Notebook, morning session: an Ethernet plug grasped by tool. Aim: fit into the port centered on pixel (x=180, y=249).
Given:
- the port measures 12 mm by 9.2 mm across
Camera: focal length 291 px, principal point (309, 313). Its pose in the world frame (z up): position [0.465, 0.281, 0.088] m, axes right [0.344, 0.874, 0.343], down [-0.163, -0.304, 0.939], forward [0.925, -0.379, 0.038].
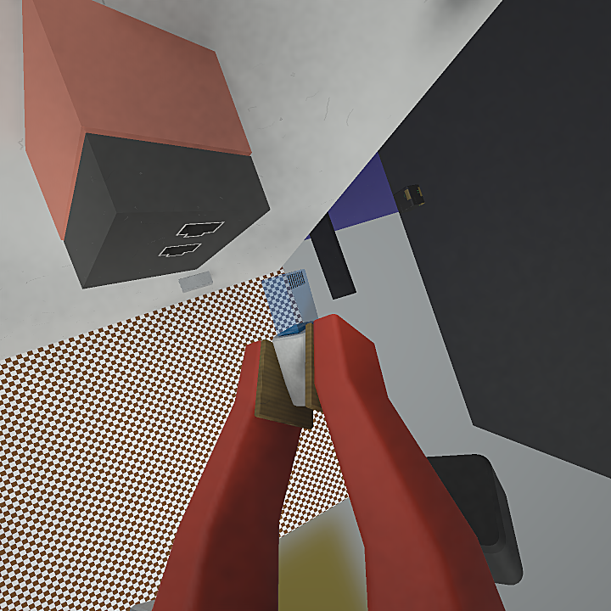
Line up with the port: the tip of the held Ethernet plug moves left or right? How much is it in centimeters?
left, 2.59 cm
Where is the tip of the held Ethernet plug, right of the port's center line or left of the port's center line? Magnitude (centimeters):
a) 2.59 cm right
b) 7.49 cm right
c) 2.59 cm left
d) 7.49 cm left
a
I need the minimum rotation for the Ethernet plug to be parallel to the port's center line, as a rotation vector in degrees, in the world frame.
[-6, -4, 0]
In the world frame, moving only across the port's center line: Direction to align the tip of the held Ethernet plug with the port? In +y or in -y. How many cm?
-y, 4.04 cm
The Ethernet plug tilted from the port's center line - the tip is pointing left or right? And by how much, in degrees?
right, 3°
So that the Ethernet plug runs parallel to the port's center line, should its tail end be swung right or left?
right
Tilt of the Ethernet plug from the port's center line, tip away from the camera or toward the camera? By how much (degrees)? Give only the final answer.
toward, 7°
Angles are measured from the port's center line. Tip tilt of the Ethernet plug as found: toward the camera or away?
As found, the tip is tilted 7° toward the camera.
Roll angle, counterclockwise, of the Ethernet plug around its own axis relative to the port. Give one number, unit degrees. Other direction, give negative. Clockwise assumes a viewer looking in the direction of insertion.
-14
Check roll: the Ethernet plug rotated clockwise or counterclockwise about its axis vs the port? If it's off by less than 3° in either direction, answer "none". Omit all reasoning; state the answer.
clockwise
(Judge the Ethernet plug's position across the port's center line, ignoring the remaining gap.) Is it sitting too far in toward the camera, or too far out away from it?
Too far in toward the camera
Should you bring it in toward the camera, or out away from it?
Out away from it
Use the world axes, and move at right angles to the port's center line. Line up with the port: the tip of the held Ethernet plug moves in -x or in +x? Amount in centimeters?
+x, 1.34 cm
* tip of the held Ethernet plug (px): (283, 274)
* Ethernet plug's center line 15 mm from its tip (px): (299, 328)
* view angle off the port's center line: 73°
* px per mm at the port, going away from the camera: 1.0
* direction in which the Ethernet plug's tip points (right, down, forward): [-0.27, -0.95, -0.14]
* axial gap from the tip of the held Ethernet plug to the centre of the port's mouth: 2.40 cm
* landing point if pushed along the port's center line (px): (251, 186)
